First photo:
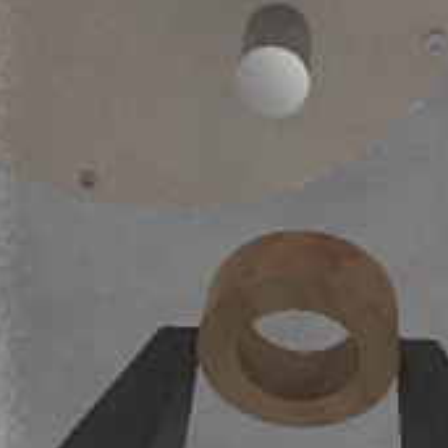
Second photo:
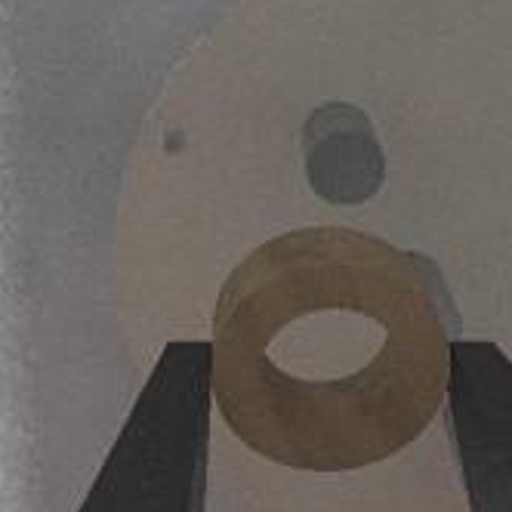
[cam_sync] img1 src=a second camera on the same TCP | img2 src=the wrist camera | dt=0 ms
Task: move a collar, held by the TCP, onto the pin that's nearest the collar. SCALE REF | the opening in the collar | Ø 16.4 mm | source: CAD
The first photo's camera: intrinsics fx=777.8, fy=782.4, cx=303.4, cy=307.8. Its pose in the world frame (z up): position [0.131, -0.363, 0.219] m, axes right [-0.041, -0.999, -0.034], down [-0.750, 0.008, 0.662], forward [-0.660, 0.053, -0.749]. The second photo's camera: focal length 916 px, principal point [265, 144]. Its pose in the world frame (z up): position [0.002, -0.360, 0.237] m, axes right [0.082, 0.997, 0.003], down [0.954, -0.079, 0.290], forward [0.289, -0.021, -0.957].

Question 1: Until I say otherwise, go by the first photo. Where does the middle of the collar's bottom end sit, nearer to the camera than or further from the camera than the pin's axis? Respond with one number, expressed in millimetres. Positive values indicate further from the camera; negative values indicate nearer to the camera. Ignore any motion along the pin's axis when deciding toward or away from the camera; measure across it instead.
1.4

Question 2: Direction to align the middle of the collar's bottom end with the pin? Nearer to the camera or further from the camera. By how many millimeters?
Nearer, 1.4 mm

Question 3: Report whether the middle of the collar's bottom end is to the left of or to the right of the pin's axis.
Right

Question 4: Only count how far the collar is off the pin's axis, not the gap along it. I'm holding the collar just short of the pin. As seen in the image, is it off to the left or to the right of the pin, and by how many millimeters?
To the right, 9.1 mm

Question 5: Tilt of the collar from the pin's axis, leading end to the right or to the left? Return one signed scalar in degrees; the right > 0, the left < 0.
1.9
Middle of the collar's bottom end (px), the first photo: [302, 309]
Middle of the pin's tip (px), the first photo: [271, 83]
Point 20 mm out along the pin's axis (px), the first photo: [264, 130]
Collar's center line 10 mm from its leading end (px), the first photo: [298, 355]
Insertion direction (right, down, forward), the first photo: [0.03, -0.66, 0.75]
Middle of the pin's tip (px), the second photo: [346, 168]
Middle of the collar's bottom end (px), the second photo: [322, 325]
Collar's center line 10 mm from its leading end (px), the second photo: [330, 370]
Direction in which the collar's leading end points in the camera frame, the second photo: [-0.03, -0.33, 0.94]
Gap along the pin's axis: 67.9 mm
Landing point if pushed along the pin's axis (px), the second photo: [300, 159]
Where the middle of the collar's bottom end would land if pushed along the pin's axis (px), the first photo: [314, 94]
